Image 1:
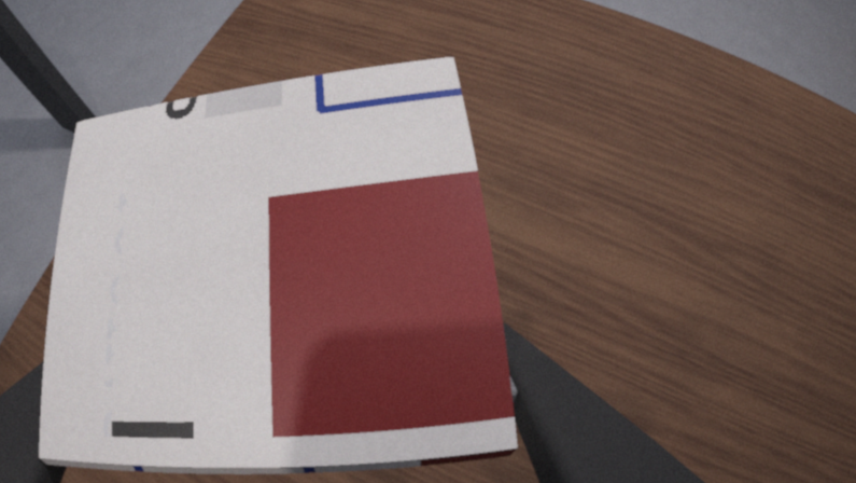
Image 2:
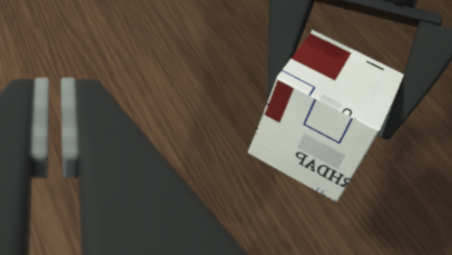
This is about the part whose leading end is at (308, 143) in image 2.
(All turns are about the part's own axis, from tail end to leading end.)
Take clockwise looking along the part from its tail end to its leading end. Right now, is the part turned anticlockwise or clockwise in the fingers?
anticlockwise
